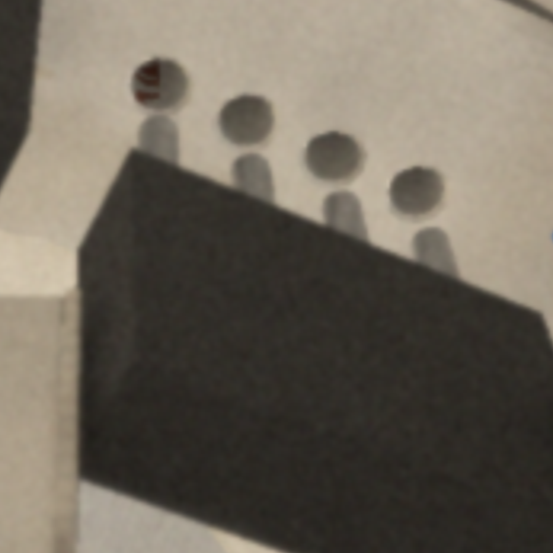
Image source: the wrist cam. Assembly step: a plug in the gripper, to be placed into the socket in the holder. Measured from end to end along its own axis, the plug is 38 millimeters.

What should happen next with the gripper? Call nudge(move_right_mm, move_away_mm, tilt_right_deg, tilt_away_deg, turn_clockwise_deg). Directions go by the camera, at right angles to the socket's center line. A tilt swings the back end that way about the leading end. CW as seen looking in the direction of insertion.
nudge(0.2, 0.3, 0, 0, 0)

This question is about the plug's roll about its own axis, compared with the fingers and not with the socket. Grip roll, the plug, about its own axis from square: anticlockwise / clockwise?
clockwise
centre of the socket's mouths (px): [289, 141]
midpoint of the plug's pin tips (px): [296, 189]
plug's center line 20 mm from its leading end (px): [323, 336]
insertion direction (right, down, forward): [-0.05, -0.36, 0.93]
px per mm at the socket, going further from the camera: 10.7
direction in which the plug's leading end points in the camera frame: [-0.05, -0.36, 0.93]
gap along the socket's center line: 8.4 mm
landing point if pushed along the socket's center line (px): [287, 138]
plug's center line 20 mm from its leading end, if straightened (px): [322, 336]
